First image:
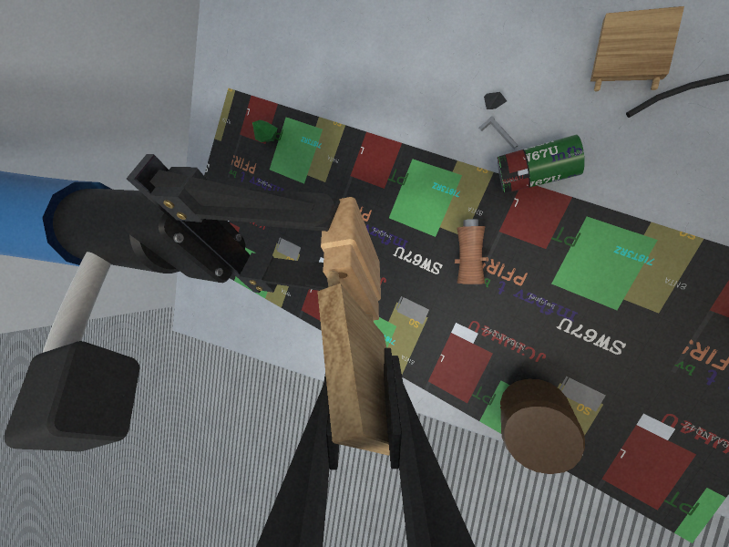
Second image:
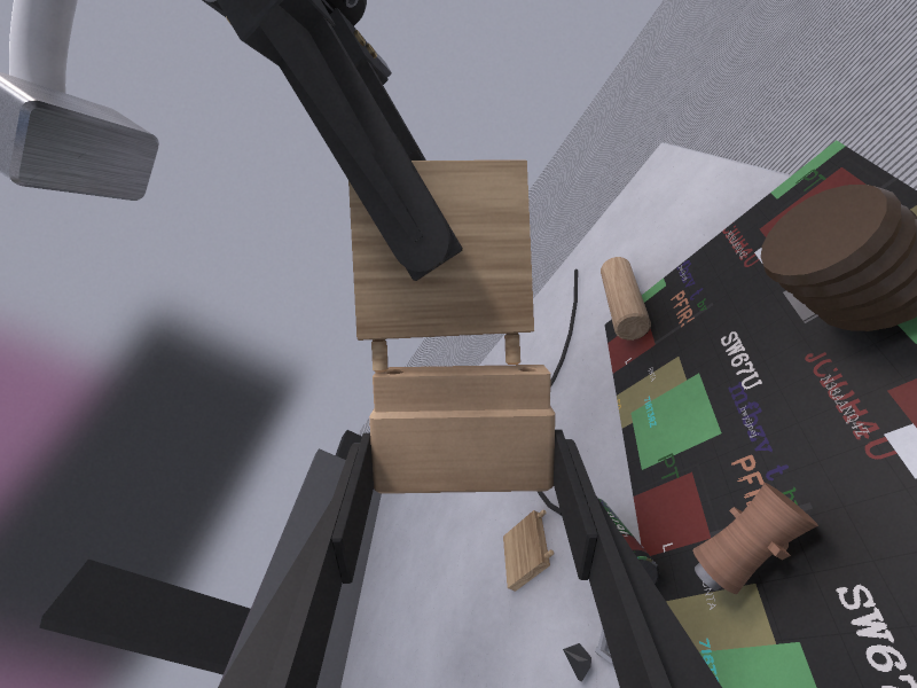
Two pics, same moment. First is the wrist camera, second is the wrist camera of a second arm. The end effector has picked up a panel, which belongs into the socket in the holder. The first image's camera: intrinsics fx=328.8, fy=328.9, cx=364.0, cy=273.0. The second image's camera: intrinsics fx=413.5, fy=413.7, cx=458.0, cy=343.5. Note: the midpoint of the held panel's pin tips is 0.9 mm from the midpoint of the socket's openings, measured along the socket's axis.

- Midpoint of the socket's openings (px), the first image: (354, 298)
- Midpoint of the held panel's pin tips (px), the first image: (352, 296)
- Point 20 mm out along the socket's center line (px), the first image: (354, 342)
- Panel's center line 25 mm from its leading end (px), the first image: (361, 350)
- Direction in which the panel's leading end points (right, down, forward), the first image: [-0.17, -0.80, 0.58]
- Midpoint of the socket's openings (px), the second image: (461, 370)
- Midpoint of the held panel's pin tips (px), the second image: (448, 367)
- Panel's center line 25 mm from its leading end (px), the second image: (443, 282)
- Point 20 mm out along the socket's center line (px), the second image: (460, 302)
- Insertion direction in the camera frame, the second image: [0.02, 0.98, 0.19]
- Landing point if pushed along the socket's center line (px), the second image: (448, 370)
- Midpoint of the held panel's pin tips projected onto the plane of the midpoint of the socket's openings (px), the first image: (352, 294)

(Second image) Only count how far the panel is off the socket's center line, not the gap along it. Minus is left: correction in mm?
3.9 mm

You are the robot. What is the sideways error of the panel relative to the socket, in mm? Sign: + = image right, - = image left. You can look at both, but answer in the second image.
-3.9 mm

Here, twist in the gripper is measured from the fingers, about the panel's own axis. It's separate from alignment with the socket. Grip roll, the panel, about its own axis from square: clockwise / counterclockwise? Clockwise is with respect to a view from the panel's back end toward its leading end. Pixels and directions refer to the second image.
Counterclockwise

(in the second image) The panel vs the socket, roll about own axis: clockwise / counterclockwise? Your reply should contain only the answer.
Counterclockwise

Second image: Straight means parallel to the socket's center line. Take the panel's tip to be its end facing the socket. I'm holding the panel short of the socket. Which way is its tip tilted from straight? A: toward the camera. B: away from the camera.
A

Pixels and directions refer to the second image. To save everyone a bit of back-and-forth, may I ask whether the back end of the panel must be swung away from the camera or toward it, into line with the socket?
Toward

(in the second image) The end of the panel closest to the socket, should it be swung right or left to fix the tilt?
It should be swung left.

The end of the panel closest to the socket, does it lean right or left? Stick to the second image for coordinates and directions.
It leans right.

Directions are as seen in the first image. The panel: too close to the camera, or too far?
Too close

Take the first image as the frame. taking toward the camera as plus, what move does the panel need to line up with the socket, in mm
-3.7 mm
